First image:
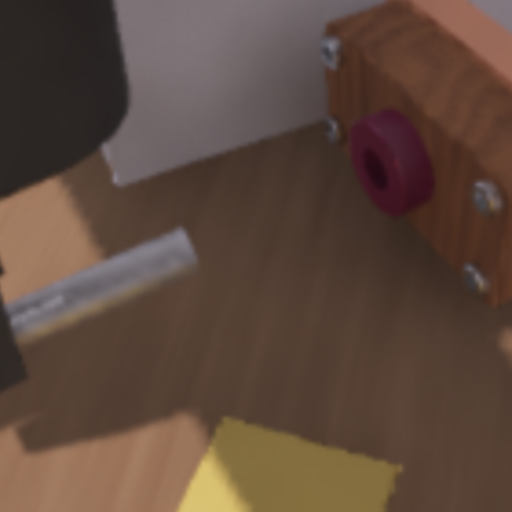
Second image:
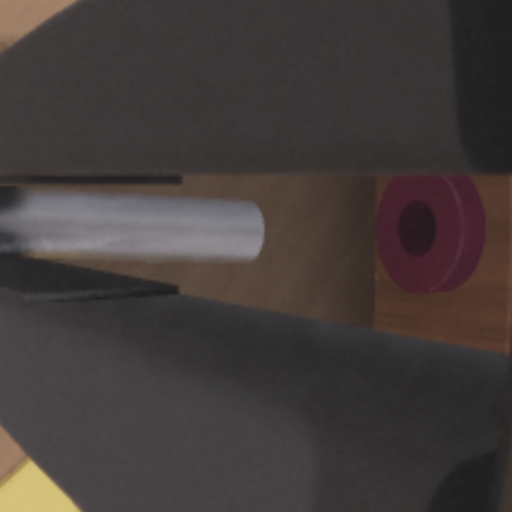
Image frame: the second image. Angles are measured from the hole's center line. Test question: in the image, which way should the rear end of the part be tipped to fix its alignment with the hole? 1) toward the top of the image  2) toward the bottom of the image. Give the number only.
2
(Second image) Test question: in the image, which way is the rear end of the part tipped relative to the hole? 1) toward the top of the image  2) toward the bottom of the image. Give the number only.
1
